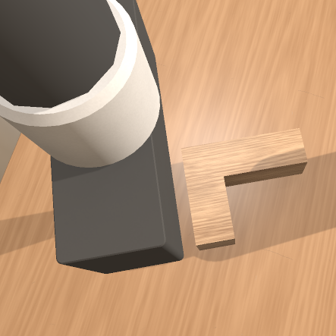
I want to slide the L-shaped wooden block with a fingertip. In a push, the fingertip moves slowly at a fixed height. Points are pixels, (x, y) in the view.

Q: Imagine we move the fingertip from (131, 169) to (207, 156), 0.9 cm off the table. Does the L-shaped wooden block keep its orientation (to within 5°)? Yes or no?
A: No
